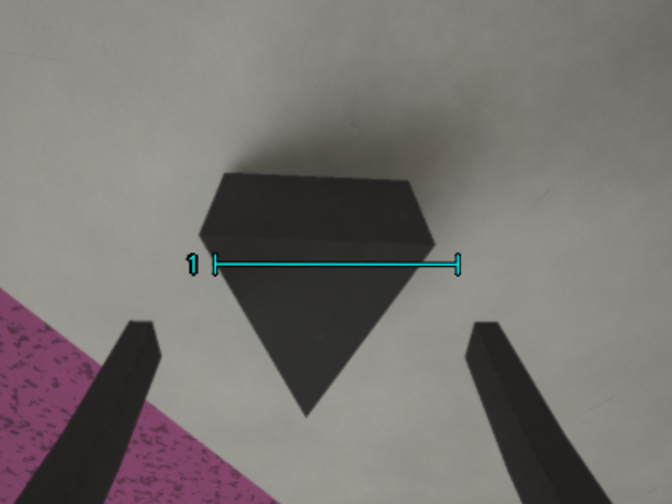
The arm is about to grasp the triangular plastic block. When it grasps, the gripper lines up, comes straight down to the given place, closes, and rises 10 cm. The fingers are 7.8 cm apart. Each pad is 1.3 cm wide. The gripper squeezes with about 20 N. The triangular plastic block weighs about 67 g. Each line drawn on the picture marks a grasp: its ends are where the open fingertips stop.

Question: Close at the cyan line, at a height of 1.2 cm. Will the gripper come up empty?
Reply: No
